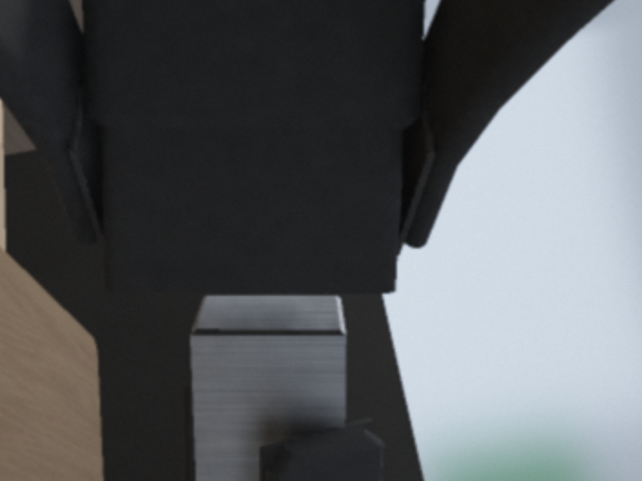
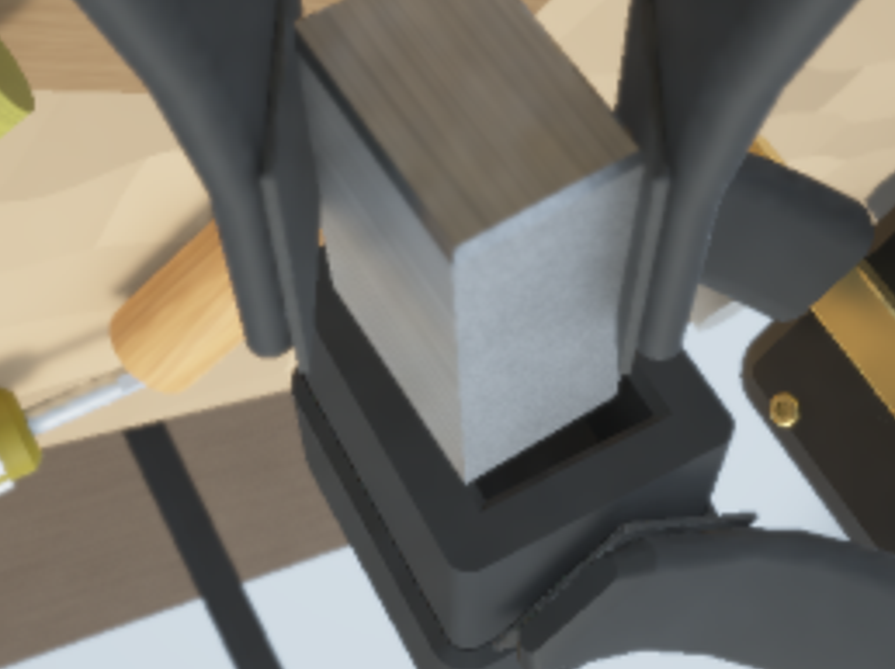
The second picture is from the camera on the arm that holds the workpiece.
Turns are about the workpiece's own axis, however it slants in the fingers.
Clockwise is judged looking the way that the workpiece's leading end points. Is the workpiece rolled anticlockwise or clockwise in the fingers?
anticlockwise

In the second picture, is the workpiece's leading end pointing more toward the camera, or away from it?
away

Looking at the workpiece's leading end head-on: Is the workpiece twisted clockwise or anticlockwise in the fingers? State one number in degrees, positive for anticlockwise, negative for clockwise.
-32
